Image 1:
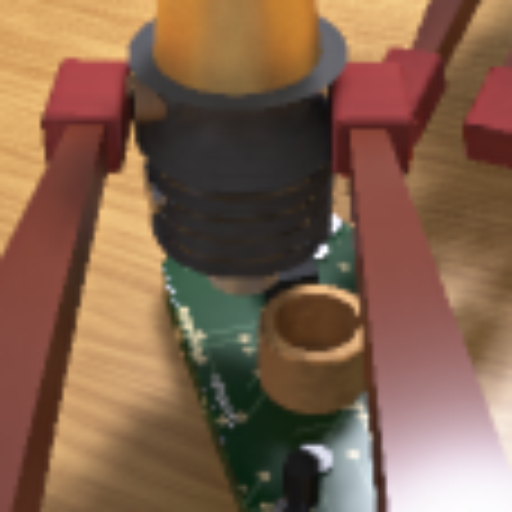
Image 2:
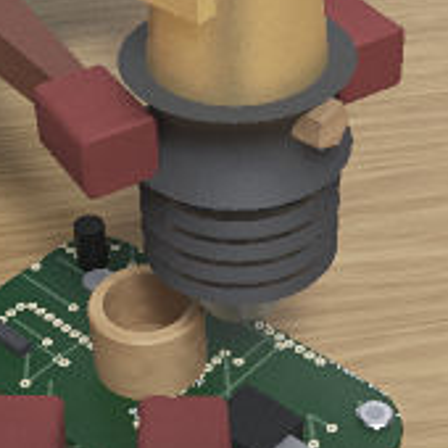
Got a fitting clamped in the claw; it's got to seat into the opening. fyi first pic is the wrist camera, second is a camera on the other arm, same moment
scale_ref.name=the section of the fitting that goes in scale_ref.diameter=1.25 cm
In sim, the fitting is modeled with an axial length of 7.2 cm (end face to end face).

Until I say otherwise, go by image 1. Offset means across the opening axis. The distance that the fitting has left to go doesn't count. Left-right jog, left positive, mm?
-11.1 mm

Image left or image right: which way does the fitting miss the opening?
Image left

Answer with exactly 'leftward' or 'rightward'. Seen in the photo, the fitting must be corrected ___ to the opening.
rightward

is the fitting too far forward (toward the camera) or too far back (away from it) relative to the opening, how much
too far back, 8.7 mm

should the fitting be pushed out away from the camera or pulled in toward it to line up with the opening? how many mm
pulled in toward the camera, 8.7 mm

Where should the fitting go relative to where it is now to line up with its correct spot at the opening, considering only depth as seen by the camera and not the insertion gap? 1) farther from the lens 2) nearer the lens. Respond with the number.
2
